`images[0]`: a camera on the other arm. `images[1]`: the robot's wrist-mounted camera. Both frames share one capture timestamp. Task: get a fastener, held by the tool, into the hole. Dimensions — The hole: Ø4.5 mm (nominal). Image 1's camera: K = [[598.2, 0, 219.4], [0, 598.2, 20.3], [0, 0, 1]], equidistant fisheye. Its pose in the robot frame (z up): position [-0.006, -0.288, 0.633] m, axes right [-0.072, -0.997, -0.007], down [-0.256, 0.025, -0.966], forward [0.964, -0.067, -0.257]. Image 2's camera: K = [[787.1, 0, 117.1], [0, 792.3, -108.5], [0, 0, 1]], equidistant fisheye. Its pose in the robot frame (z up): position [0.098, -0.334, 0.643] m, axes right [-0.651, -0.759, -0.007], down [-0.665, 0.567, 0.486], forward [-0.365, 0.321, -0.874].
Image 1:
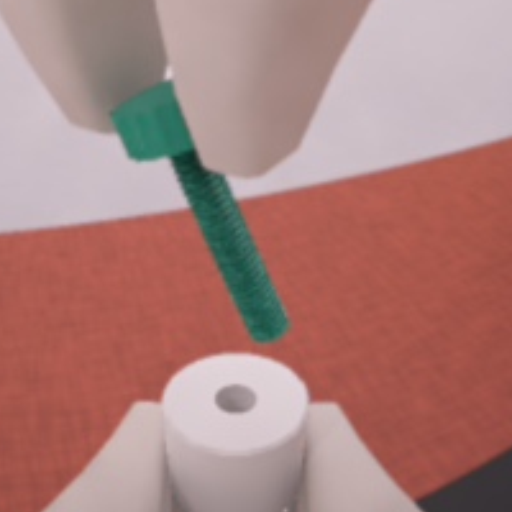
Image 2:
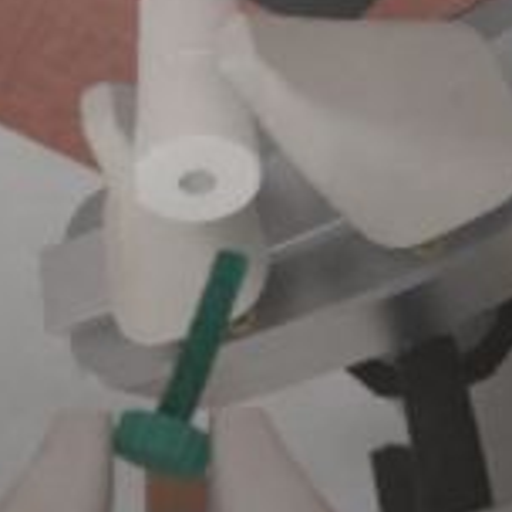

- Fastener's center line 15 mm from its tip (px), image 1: (209, 197)

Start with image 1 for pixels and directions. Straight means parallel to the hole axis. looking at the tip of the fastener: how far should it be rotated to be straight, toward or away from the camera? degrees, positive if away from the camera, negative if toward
+3°

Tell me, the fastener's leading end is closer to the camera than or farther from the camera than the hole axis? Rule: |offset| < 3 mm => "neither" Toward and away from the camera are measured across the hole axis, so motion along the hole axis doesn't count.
neither

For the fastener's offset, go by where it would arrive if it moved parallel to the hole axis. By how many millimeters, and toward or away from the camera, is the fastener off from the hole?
1.6 mm toward the camera.
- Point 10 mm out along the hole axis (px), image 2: (200, 247)
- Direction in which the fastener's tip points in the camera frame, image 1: [0.36, 0.92, 0.12]
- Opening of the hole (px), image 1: (235, 398)
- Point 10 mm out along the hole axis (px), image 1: (236, 331)
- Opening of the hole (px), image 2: (197, 182)
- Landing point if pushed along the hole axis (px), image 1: (265, 410)
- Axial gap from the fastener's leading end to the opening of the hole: 11.7 mm

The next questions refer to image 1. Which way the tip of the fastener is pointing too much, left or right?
It points too much to the right.
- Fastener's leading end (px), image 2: (233, 257)
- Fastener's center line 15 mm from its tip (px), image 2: (189, 377)
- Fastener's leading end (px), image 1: (270, 330)
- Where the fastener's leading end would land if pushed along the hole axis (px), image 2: (227, 181)
